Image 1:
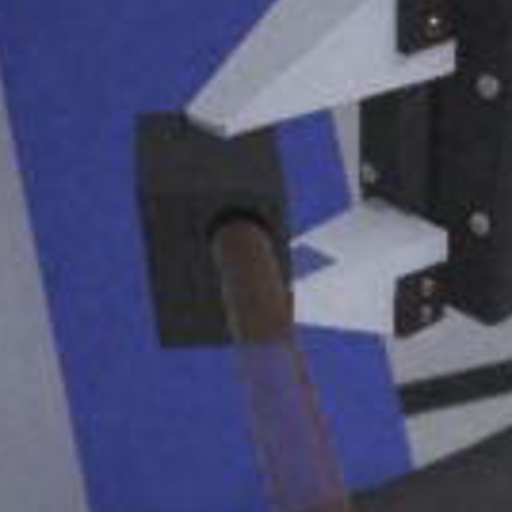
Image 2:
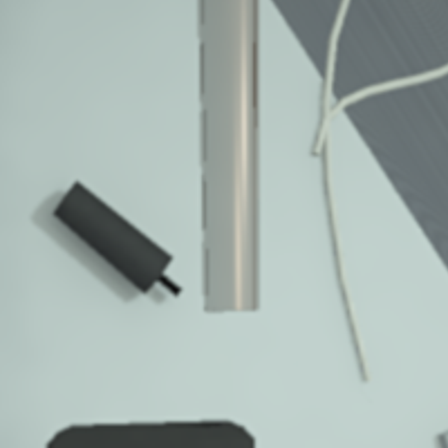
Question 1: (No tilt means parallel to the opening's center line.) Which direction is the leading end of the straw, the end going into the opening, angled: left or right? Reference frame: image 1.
left

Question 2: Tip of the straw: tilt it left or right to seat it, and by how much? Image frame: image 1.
Right by 4°

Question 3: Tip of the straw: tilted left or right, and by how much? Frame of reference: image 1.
Left by 4°

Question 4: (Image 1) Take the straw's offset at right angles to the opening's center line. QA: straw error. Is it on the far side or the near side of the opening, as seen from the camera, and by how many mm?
Near side, 8.8 mm
